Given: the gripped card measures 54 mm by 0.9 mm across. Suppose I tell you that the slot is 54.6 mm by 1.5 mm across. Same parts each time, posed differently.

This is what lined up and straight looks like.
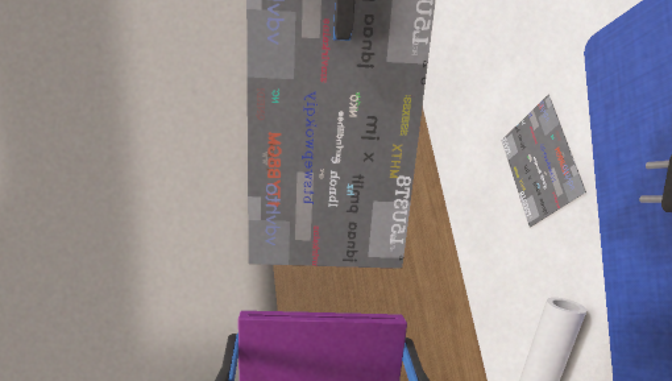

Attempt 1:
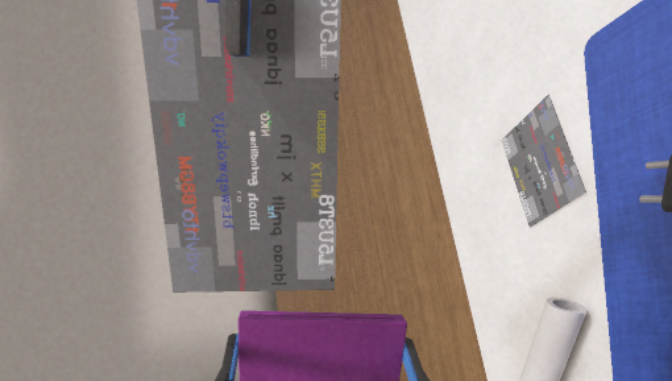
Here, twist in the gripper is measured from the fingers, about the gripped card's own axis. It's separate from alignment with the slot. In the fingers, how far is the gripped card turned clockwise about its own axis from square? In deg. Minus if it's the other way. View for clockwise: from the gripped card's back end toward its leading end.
-30
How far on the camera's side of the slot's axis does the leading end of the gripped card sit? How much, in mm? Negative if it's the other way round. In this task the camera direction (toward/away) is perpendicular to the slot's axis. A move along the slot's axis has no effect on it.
8.2
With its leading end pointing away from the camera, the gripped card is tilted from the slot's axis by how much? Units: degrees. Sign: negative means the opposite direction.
0

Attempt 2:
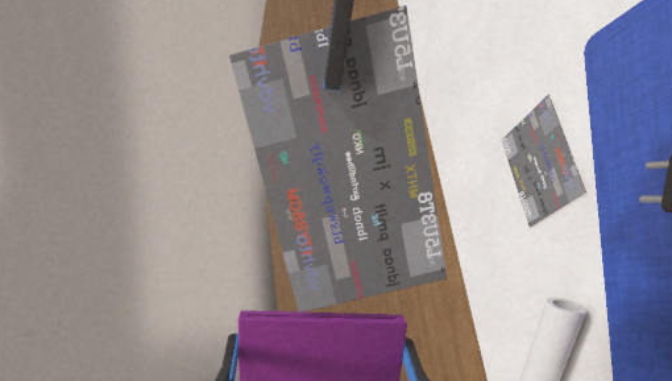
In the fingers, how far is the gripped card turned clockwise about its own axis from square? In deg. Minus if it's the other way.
0

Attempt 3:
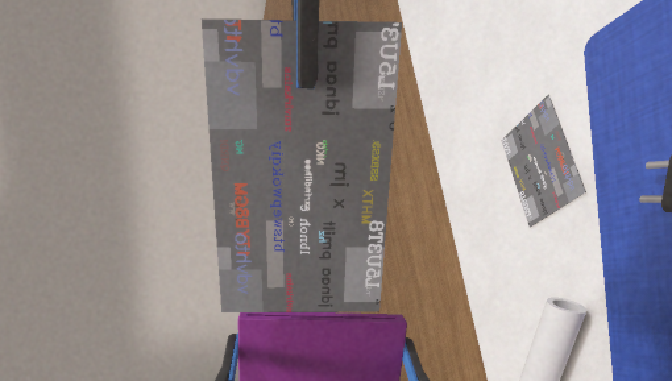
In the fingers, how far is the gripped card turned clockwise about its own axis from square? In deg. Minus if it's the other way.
11
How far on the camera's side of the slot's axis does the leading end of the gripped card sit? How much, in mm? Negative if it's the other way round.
8.7
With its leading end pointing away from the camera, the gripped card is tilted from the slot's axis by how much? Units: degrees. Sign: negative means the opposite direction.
1

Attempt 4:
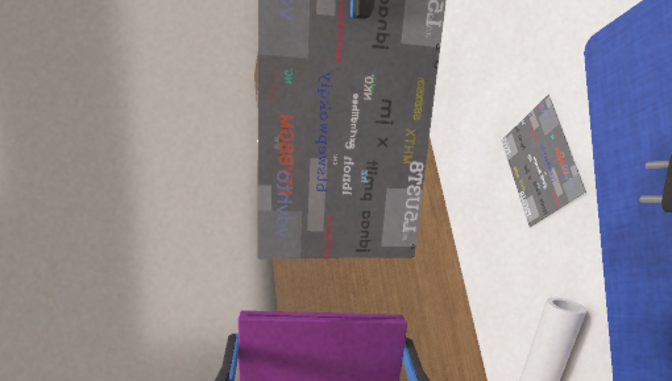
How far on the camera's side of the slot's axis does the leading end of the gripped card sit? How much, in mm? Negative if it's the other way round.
5.4
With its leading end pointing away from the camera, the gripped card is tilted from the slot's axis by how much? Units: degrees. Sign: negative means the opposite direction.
-2

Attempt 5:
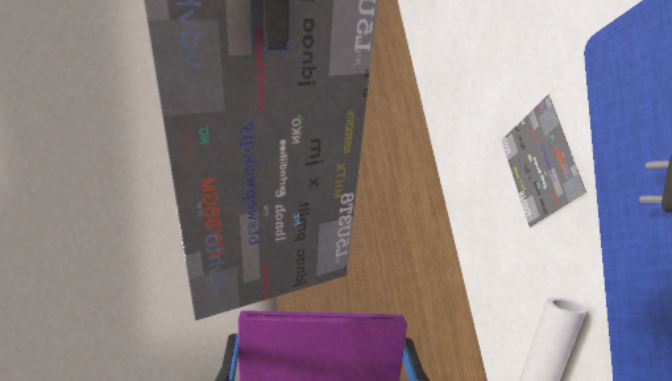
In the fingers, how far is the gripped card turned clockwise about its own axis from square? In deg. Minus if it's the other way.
-28
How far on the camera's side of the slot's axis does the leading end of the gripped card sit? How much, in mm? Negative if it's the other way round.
13.3
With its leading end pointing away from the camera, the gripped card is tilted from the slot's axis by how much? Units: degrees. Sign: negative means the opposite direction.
16

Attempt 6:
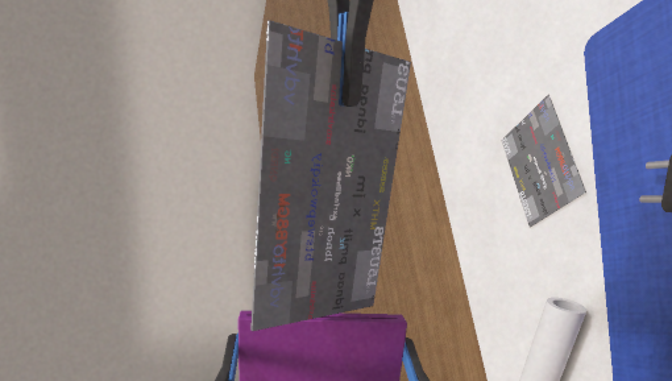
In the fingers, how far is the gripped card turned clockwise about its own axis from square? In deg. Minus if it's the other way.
0
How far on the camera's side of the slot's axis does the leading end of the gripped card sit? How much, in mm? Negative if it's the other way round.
4.5
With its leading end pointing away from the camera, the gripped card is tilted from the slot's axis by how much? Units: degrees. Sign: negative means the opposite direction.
-1

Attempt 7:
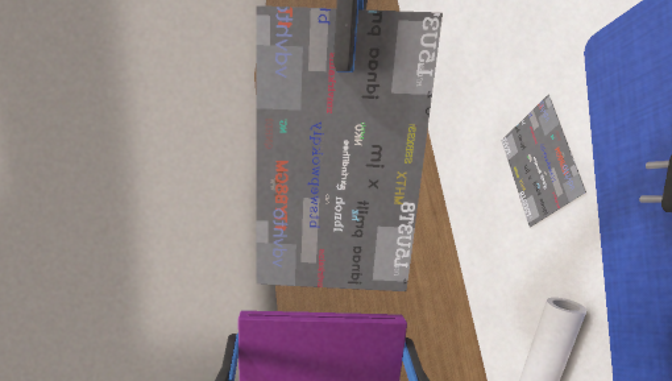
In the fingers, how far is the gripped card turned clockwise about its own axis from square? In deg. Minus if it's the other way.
-23
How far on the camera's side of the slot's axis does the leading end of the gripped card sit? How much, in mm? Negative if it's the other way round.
-1.3
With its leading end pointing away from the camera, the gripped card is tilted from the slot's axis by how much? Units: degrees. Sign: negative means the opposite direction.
0
